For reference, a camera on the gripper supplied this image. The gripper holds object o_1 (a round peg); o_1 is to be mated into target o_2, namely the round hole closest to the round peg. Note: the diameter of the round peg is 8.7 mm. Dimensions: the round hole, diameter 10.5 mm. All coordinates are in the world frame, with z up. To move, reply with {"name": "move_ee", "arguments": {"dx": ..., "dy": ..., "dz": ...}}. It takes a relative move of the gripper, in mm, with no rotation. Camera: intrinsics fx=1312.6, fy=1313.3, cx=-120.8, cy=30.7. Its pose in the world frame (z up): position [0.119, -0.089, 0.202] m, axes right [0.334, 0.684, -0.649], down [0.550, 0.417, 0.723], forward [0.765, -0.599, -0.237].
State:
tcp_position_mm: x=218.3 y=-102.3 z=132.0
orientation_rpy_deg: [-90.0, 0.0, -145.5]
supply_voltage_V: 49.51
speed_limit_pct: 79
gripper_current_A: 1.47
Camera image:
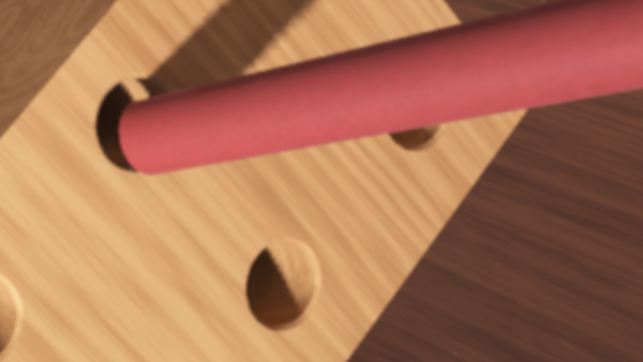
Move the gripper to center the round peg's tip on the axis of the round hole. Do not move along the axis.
{"name": "move_ee", "arguments": {"dx": -0.8, "dy": -0.6, "dz": -1.1}}
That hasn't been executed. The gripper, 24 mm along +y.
{"name": "move_ee", "arguments": {"dx": 0.0, "dy": 24.0, "dz": 0.0}}
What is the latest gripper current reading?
1.47 A
